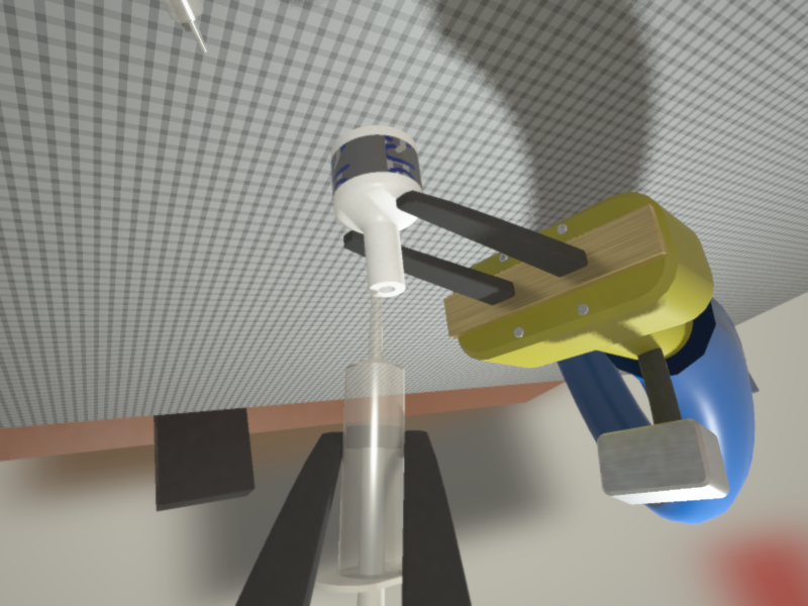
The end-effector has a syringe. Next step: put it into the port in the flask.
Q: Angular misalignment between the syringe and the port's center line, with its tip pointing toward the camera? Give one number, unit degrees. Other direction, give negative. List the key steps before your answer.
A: If it were straight, the syringe would be seen about 67° from end-on
It's seen about 71° from end-on
Its back end leans 71 - 67 = 4° away from the camera, so its tip points toward the camera
Answer: +4

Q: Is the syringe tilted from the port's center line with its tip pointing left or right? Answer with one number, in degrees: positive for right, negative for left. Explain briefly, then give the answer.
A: Tip at [376, 296]
50 mm back along its center line: [373, 455]
If it were straight, that would be at [390, 454]
The difference has a component of 17.1 px left
At about 3.42 px/mm, that's 17.1 / 3.42 = 5.0 mm
Its back end leans asin(5.0 / 50) = 6° that way, so its tip points right
Answer: +6

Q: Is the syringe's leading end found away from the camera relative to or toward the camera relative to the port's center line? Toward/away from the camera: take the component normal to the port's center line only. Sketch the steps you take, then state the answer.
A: Tip at [376, 296], port at [386, 289]
Gap along the axis ≈ 1.0 mm
Pushed straight in, it lands at [376, 293]
Its miss has a component of 2.6 px away from the camera
Scale that way ≈ 1.23 px/mm
Offset = 2.6 / 1.23 = 2.1 mm
Answer: Away
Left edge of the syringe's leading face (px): [370, 296]
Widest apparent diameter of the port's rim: 18 px
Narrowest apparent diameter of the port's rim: 7 px
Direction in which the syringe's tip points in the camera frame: [0.00, -0.95, 0.31]
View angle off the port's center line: 66°
